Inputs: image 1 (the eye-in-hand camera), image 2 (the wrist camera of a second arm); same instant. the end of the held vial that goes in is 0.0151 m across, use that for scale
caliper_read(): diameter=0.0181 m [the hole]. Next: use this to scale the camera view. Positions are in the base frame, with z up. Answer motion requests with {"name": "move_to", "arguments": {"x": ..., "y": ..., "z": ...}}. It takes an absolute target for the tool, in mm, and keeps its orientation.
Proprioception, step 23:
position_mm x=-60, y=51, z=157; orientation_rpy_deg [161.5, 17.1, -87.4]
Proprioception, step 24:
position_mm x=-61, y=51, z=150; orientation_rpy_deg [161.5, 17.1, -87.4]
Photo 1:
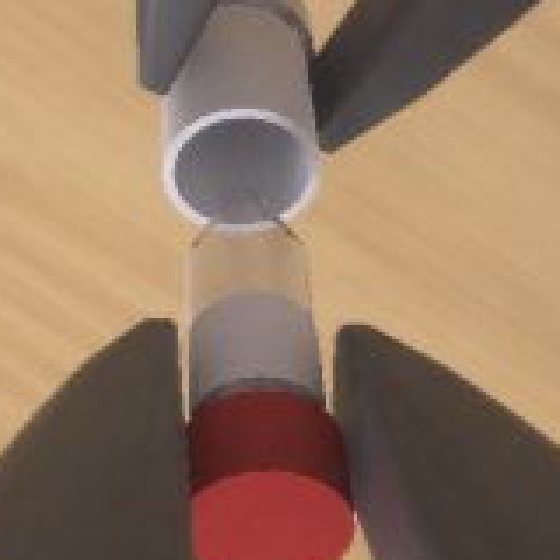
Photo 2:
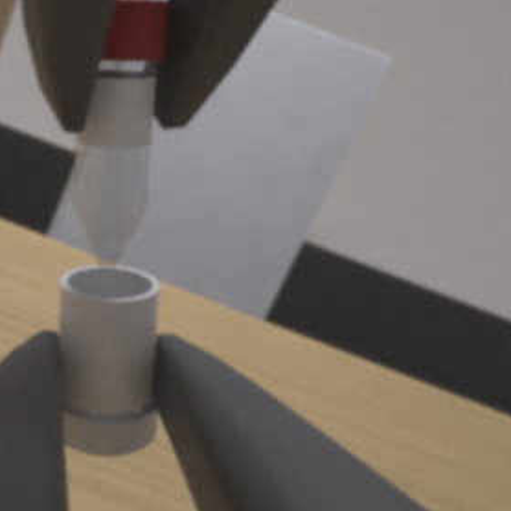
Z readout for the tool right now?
150

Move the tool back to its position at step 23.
{"name": "move_to", "arguments": {"x": -60, "y": 51, "z": 157}}

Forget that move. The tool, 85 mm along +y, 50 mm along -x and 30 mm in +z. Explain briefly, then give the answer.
Now at x=-61, y=51, z=150
Move by x=-50, y=85, z=30
x: -61 - 50 = -111
y: 51 + 85 = 136
z: 150 + 30 = 180
Answer: {"name": "move_to", "arguments": {"x": -111, "y": 136, "z": 180}}
